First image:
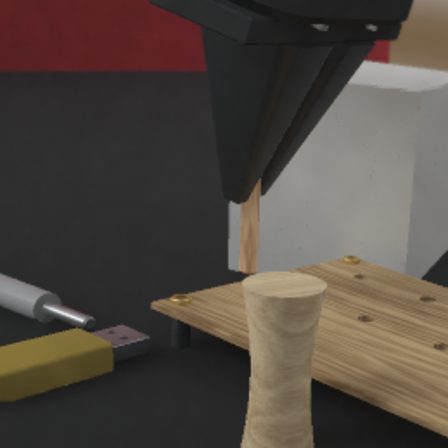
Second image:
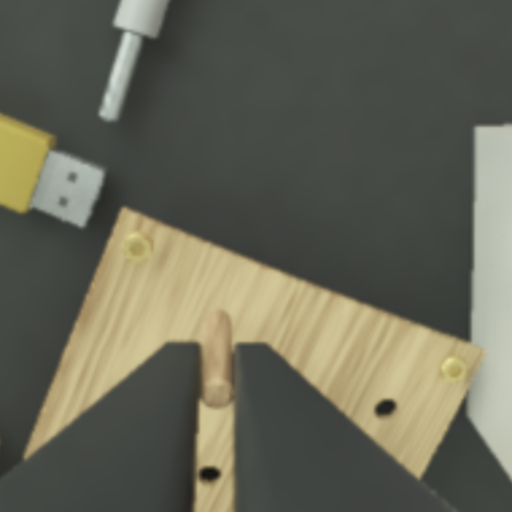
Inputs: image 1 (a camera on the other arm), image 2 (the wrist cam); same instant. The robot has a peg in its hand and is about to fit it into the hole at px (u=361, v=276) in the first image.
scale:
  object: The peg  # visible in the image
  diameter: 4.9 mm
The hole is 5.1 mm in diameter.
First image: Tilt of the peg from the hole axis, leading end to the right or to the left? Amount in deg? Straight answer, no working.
0.1 degrees right
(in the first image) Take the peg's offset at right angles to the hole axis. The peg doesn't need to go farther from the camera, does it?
Yes, it does.
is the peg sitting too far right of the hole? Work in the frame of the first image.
no
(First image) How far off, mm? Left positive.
33.5 mm
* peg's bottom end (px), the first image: (248, 271)
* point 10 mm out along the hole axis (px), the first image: (363, 247)
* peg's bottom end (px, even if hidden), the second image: (217, 320)
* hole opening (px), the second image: (386, 409)
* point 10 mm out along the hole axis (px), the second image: (396, 431)
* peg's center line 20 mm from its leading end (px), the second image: (217, 360)
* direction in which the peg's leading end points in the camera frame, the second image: [-0.03, -0.05, 1.00]
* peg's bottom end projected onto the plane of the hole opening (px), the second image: (218, 308)
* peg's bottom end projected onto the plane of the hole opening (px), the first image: (247, 294)
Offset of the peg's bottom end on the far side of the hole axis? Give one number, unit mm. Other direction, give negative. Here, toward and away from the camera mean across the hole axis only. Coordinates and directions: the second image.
-30.5
